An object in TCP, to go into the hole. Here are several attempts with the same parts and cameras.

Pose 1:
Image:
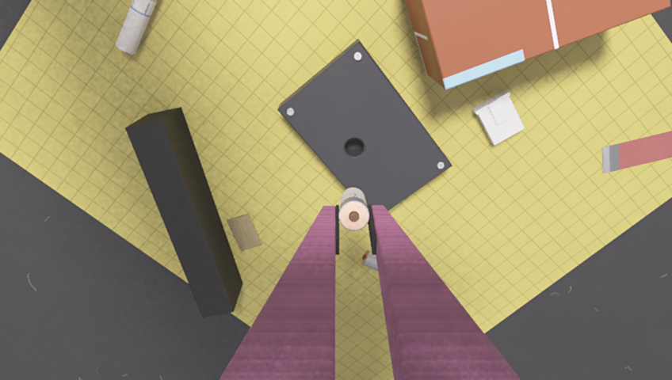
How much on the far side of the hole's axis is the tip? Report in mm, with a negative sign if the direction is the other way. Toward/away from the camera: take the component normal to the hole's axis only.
0.5

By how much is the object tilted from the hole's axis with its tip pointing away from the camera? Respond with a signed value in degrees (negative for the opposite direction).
17

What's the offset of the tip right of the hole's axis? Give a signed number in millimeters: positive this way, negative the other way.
-3.4
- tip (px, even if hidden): [352, 199]

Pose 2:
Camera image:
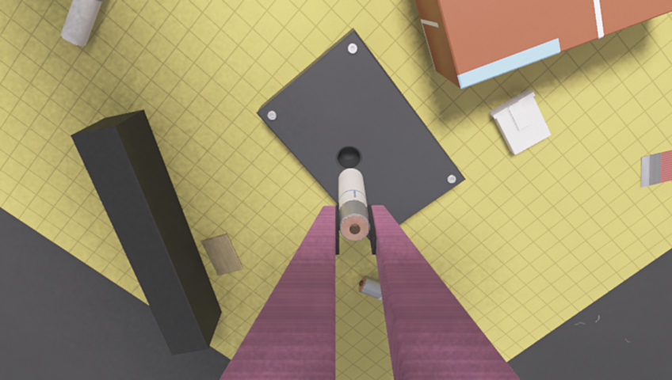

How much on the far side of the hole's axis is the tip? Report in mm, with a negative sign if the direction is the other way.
0.0

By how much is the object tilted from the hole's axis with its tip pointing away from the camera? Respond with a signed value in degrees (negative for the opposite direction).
0

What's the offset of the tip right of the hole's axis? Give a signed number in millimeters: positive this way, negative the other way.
0.0
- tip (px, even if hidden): [350, 179]

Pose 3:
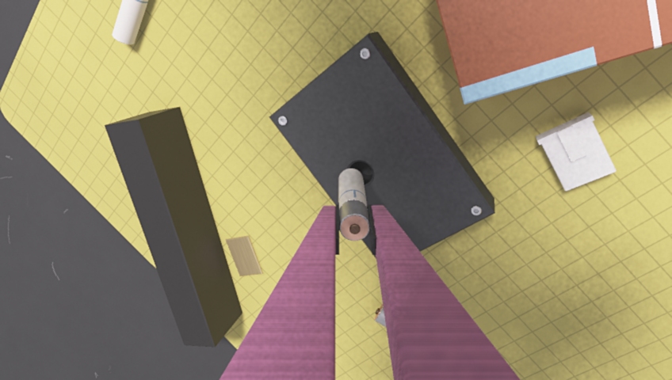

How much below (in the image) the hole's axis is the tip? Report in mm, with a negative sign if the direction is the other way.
0.0

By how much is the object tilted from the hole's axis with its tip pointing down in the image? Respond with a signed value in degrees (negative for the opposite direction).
-1

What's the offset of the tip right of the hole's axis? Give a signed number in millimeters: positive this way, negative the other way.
-2.0
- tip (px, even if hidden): [350, 179]

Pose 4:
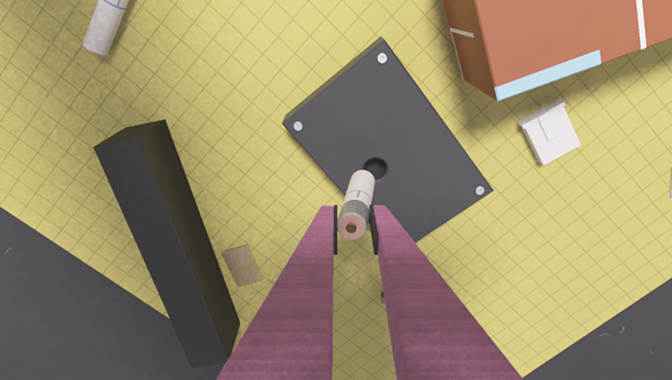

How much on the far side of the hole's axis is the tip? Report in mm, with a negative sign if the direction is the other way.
-4.1

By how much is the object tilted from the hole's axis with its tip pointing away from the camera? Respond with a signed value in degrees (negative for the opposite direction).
3

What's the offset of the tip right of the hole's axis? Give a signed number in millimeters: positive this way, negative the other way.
-6.7
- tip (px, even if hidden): [362, 181]

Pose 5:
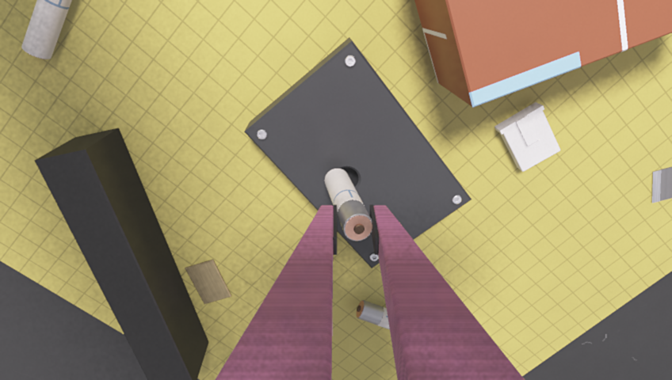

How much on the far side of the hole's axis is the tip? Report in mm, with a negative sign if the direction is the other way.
-3.7

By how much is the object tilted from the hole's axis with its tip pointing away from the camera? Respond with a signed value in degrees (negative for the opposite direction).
-1

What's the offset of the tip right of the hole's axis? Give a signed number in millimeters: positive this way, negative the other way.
-4.3
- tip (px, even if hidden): [336, 179]

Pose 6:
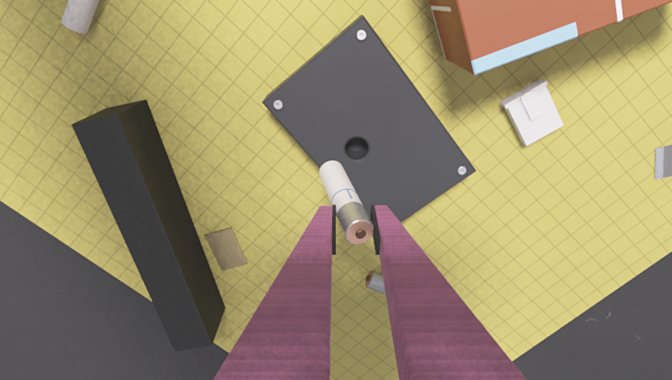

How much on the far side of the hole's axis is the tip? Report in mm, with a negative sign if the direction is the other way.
0.7

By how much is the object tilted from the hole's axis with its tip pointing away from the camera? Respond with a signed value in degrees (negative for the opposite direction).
-9

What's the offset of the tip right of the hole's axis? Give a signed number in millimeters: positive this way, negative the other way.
-12.1
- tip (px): [331, 171]
